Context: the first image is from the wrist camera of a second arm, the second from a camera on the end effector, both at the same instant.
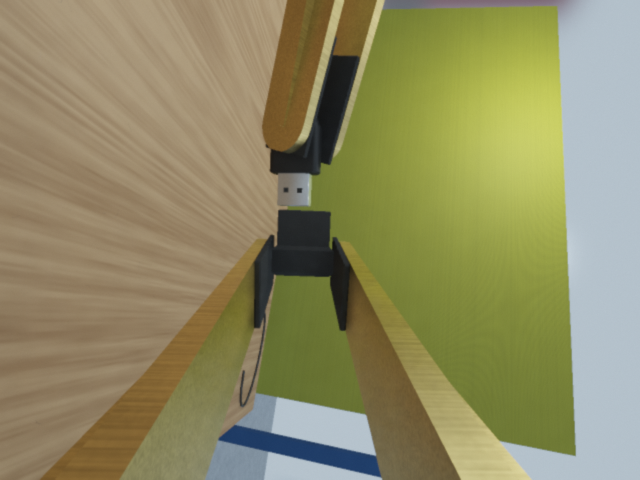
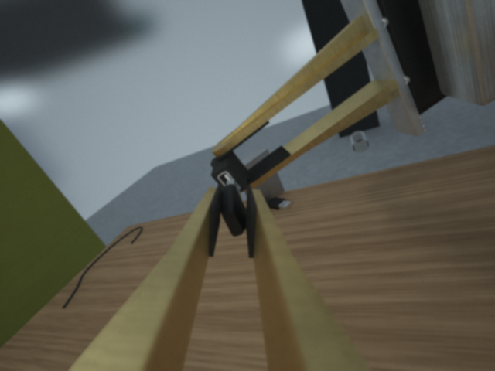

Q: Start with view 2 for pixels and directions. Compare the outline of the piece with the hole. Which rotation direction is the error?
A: Clockwise

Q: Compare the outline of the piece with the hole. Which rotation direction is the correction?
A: Counterclockwise

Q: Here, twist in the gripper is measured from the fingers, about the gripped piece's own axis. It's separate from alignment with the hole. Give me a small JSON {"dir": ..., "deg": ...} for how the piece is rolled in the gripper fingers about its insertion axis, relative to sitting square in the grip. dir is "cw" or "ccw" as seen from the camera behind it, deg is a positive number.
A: {"dir": "ccw", "deg": 25}

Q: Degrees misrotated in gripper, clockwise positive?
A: -25°

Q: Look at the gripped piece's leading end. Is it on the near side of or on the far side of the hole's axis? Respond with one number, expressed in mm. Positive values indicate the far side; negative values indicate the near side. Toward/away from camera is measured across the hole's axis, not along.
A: 2.3

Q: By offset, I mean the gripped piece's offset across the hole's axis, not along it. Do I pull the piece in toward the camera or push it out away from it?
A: Pull it in toward the camera, 2.3 mm.

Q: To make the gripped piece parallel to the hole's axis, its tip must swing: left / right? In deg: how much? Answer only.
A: 1° right

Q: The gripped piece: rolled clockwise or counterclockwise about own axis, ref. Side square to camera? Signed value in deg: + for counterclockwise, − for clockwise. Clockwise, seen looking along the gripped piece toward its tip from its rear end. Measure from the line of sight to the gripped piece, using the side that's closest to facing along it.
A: 25

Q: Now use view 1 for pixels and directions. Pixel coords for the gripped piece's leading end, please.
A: [293, 206]

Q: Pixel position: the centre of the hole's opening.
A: [304, 211]

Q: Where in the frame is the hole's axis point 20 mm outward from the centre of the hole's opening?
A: [306, 158]

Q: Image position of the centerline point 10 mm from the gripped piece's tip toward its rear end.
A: [294, 179]

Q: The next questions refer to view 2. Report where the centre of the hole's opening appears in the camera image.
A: [229, 182]

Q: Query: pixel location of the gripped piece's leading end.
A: [234, 188]

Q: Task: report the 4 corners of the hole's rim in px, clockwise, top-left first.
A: [218, 177], [225, 172], [239, 188], [232, 192]

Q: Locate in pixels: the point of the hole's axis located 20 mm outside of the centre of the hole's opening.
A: [226, 201]

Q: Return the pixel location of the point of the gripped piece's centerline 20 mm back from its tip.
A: [233, 207]

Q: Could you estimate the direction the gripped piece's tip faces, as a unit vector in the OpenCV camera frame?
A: [-0.01, -0.46, 0.89]

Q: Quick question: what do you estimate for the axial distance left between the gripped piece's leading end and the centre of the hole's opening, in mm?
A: 1.7

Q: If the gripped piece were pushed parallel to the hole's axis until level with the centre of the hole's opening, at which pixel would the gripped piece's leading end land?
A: [234, 186]

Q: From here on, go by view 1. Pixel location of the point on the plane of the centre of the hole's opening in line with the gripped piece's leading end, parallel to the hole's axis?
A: [293, 210]
